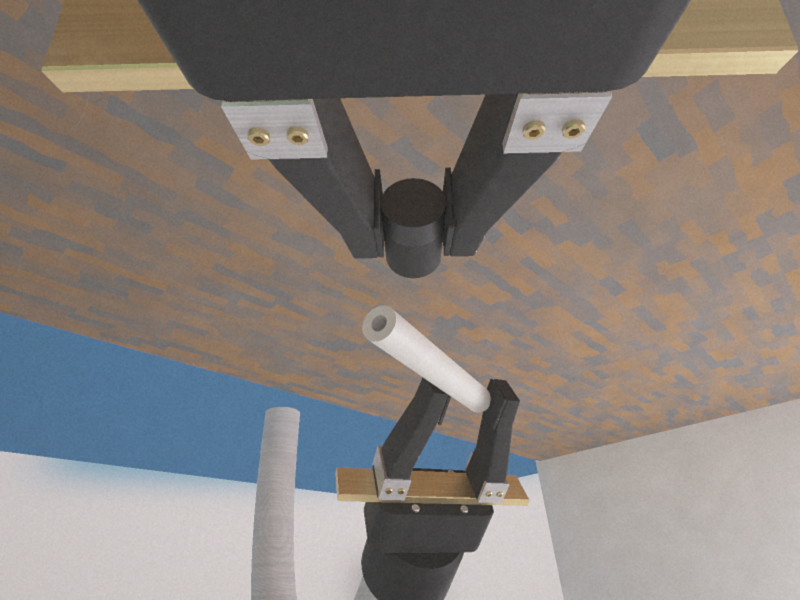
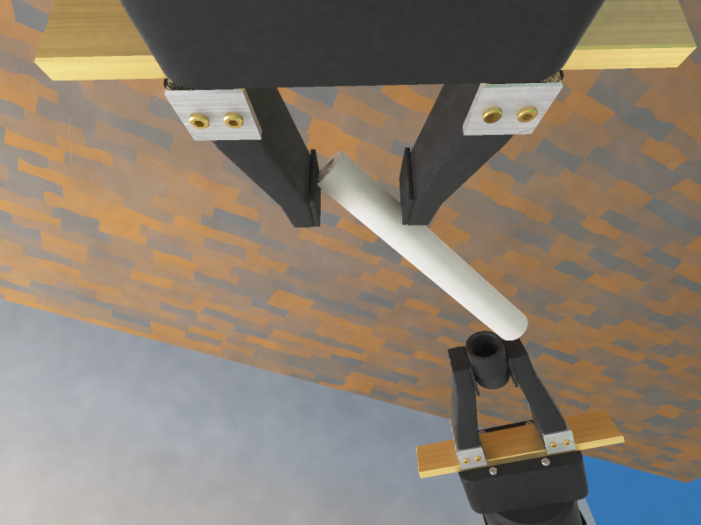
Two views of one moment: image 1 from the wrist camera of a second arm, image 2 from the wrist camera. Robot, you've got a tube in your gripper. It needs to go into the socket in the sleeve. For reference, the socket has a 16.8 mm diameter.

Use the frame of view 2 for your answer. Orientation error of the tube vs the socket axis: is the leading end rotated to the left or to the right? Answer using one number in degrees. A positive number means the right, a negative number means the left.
26
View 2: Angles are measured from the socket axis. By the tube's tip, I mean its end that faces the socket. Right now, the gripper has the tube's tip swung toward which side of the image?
Right
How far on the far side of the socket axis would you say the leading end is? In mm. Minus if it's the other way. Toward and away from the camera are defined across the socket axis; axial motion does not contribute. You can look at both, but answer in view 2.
-13
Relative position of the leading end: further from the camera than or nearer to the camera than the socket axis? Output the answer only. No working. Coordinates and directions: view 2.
Nearer
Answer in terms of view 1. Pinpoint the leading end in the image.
(378, 323)
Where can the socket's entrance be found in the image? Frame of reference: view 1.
(413, 254)
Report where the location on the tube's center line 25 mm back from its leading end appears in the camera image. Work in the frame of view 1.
(406, 344)
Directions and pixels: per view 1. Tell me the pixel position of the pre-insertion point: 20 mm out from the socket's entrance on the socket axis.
(413, 282)
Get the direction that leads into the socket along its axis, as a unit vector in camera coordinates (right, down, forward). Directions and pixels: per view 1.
[-0.02, -0.51, -0.86]
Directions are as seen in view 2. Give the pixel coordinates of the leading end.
(512, 326)
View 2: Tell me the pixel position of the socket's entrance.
(484, 344)
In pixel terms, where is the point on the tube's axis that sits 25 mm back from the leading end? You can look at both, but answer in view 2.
(483, 301)
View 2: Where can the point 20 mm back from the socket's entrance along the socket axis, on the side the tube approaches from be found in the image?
(478, 321)
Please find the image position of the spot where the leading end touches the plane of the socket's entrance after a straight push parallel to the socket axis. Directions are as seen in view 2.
(518, 359)
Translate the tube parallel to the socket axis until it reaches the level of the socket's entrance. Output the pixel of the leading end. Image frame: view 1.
(373, 289)
